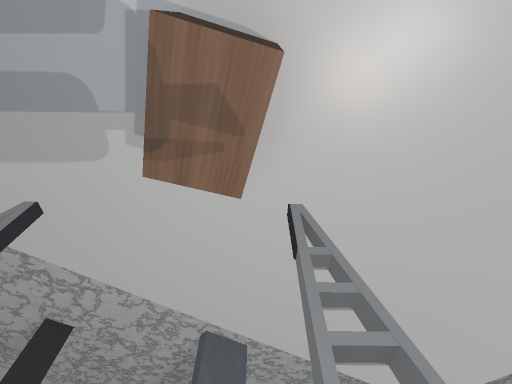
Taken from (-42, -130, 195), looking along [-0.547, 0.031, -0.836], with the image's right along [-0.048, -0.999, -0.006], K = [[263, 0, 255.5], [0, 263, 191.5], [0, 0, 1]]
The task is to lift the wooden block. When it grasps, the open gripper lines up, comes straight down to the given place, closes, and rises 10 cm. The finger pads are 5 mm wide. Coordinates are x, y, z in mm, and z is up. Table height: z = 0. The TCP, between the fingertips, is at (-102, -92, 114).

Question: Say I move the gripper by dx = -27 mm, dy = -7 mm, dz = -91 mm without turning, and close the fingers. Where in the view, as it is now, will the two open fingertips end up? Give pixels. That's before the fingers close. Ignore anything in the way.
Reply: (154, 162) and (285, 163)

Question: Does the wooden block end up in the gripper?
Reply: No.

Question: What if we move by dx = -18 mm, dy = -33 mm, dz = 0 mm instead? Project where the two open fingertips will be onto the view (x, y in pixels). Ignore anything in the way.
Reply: (139, 239) and (365, 241)

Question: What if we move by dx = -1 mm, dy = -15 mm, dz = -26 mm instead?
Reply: (111, 174) and (315, 176)
